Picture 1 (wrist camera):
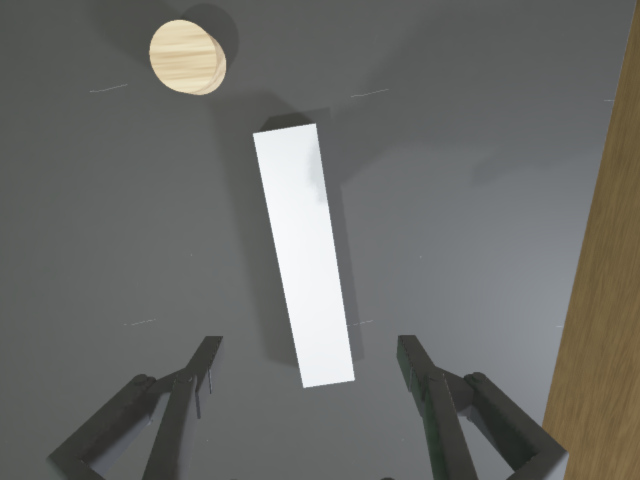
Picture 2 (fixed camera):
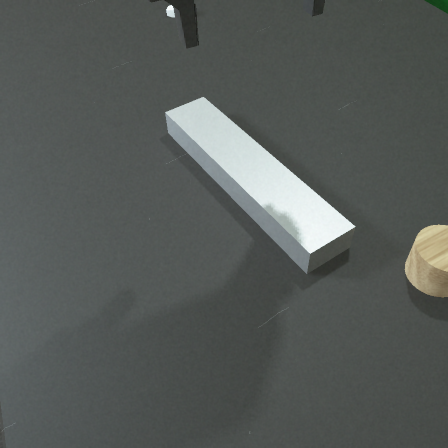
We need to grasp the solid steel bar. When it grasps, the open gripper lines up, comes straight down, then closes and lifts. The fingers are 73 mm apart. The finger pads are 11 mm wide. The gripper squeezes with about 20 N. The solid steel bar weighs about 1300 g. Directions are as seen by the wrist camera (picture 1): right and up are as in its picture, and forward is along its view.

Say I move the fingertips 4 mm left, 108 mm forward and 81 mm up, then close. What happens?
It swings in the fingers, since they grip too far from its center of mass.
